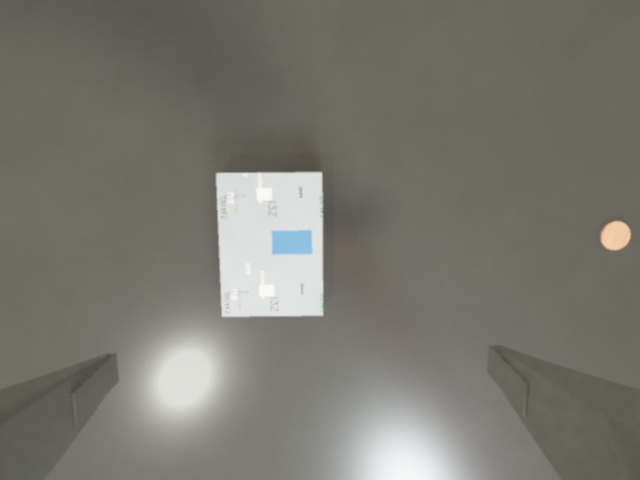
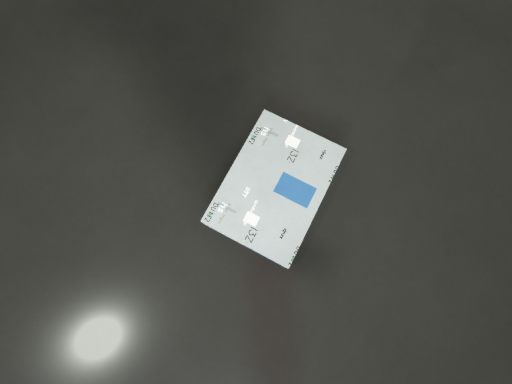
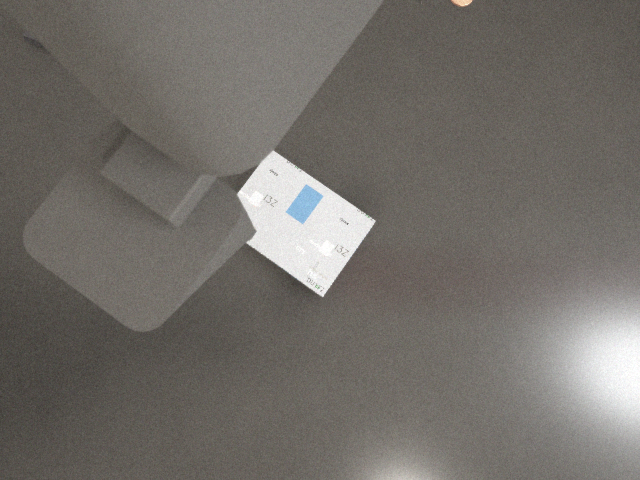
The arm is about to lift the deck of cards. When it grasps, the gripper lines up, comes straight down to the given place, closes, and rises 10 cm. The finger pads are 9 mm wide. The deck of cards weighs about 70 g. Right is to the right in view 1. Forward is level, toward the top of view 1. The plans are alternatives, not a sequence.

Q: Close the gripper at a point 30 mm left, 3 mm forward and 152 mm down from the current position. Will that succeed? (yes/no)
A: yes

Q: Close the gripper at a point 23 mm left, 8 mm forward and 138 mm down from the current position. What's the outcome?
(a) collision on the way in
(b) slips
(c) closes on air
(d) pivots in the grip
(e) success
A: c

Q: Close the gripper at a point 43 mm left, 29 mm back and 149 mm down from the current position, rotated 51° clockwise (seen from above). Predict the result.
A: It slips out as the fingers close.

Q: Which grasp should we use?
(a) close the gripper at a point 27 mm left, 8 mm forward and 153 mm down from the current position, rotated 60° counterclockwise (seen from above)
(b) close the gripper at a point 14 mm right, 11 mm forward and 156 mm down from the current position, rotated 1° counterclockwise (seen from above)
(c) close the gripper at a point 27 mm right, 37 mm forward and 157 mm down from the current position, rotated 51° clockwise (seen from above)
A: (a)

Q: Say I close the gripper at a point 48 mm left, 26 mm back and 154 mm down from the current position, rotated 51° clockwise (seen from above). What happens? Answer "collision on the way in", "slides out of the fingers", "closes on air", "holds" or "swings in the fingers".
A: slides out of the fingers
